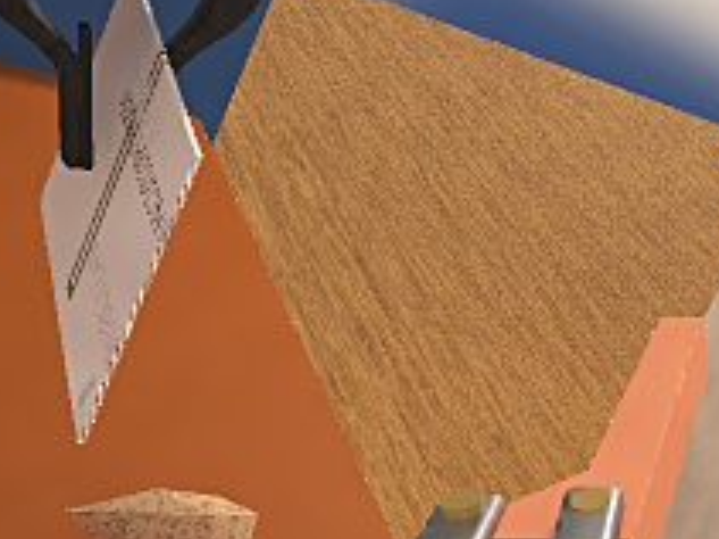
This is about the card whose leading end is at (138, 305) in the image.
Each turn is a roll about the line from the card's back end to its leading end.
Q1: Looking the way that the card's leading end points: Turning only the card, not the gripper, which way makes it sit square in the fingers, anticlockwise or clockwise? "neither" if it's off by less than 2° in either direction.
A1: clockwise
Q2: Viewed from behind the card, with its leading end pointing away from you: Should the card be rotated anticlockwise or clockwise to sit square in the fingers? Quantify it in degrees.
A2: clockwise, 17°
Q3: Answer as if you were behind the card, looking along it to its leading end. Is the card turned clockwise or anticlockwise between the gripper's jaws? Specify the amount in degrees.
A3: anticlockwise, 17°
